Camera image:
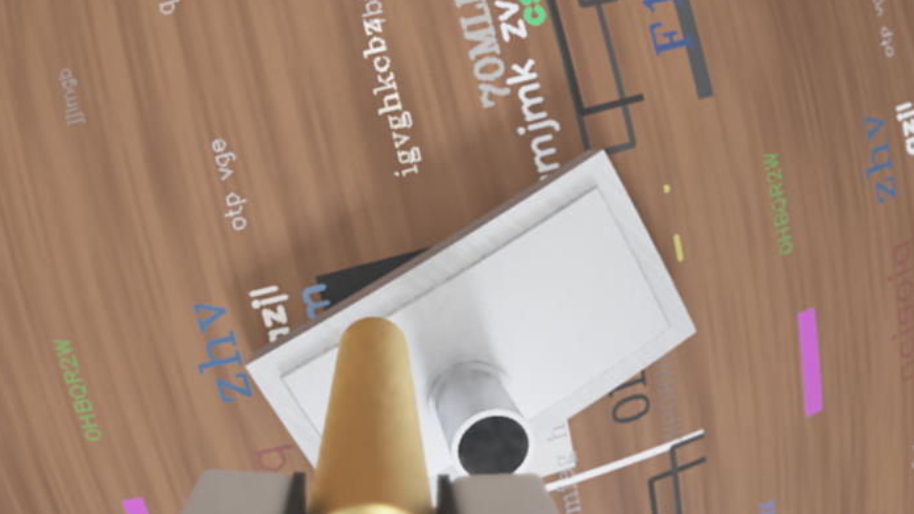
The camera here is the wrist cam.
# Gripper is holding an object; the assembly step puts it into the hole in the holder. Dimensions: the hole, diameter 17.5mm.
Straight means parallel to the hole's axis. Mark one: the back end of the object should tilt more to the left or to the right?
right

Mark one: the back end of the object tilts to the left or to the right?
left

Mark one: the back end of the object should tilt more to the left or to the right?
right

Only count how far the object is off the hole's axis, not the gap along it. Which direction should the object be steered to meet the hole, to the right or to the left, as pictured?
It should be steered to the right.

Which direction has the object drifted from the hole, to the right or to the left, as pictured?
It has drifted to the left.

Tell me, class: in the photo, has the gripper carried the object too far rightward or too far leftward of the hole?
It has carried it too far leftward.

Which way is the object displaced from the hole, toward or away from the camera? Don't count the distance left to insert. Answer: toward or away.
toward

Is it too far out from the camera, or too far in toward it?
Too far in toward the camera, 36.3 mm.
